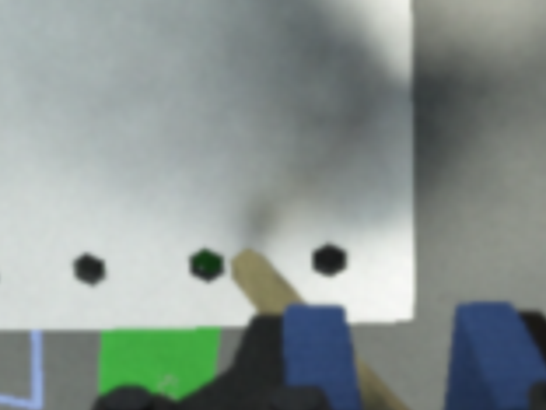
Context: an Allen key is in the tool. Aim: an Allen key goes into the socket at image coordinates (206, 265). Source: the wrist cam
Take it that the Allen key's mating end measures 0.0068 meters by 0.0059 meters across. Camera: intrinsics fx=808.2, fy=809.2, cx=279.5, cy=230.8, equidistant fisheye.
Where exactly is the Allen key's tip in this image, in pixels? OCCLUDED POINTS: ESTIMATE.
(246, 265)
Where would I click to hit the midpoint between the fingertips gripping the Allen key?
(394, 394)
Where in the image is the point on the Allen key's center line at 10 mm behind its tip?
(266, 289)
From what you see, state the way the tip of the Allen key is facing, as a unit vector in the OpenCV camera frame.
[-0.35, -0.33, 0.87]
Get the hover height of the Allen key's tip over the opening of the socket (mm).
7
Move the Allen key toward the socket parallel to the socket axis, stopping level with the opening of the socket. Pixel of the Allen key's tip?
(249, 247)
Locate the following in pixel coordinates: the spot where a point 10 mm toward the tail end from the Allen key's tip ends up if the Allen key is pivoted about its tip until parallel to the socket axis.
(241, 295)
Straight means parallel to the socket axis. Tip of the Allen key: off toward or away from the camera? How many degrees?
Away, 10°
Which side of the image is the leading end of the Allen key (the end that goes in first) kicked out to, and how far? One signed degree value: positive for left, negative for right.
22°
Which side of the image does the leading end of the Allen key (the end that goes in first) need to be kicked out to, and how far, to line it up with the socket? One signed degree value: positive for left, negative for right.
-22°
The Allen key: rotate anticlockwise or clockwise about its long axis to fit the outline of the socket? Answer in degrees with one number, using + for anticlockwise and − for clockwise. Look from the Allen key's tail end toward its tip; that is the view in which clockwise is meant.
4
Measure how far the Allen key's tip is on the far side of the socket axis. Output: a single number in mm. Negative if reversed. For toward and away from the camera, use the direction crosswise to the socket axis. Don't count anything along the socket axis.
-5
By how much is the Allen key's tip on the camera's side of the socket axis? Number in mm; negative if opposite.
5
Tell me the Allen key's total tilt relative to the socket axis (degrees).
24
